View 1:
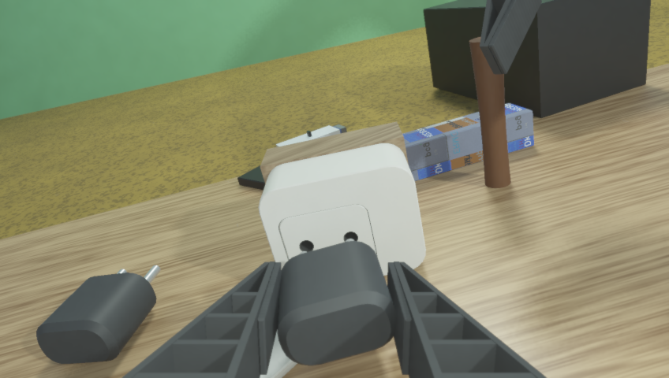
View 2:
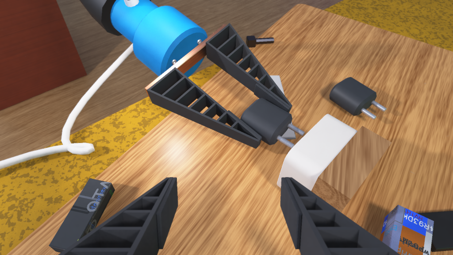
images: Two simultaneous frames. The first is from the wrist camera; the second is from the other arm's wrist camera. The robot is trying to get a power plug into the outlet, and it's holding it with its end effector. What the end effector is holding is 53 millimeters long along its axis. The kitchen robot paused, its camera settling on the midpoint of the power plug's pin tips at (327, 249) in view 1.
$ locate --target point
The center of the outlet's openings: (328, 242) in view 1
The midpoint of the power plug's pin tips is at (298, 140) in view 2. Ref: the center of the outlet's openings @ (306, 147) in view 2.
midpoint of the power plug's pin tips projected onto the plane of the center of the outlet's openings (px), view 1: (327, 238)
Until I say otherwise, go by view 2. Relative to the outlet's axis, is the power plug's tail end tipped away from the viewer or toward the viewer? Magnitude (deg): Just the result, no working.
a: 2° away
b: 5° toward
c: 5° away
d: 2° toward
b
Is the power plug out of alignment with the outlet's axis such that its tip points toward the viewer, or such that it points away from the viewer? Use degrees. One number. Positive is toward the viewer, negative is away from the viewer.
-5
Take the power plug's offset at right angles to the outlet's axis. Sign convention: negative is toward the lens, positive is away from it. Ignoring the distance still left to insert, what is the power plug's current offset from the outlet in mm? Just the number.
-1
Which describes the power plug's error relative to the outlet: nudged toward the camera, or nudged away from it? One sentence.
It's nudged toward the camera.
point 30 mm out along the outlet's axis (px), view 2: (278, 128)
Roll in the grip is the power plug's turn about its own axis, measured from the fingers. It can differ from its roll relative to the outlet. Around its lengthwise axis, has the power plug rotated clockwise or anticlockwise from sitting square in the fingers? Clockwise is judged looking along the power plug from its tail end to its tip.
anticlockwise
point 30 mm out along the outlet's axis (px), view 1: (327, 285)
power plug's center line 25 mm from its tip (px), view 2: (274, 126)
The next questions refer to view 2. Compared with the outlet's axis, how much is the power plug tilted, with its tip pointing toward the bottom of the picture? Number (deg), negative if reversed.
-3
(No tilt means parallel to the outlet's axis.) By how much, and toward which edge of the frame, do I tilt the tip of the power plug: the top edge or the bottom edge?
3° toward the bottom edge
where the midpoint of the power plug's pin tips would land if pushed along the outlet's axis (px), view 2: (306, 145)
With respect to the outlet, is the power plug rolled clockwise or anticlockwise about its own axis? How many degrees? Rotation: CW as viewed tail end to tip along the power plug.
2° anticlockwise
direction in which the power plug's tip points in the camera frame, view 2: [0.79, 0.51, -0.35]
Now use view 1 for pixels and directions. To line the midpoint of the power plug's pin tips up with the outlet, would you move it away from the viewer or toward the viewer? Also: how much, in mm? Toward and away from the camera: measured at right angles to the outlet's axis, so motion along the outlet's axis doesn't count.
2 mm away
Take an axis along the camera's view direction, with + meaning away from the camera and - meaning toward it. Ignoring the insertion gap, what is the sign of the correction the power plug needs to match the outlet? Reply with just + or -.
+
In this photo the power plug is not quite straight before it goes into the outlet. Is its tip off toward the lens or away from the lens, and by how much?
Away from the lens, 3°
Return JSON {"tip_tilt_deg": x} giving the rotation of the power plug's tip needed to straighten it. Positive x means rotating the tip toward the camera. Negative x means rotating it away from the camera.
{"tip_tilt_deg": 3}
